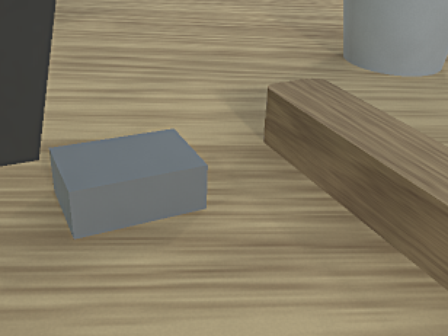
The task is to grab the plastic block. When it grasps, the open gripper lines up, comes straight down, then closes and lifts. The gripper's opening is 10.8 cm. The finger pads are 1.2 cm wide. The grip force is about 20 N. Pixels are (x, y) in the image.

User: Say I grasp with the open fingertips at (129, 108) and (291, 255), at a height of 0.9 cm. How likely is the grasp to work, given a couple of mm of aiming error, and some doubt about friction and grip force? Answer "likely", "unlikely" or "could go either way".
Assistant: likely
